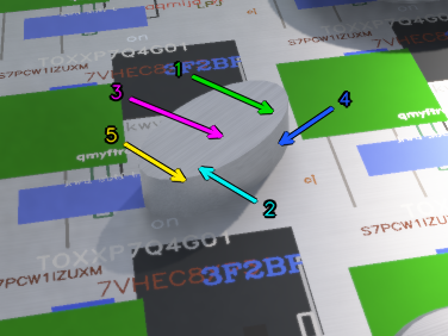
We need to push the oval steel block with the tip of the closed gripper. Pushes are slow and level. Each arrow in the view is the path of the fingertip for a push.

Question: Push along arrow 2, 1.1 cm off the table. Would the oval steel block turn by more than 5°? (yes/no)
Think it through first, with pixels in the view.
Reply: The push goes from (255, 201) to (201, 169).
In the view, it goes mostly left.
The center of mass is at (217, 145).
The push's line passes below the center of mass.
Pushing left, below the center of mass, turns it clockwise.
Answer: yes
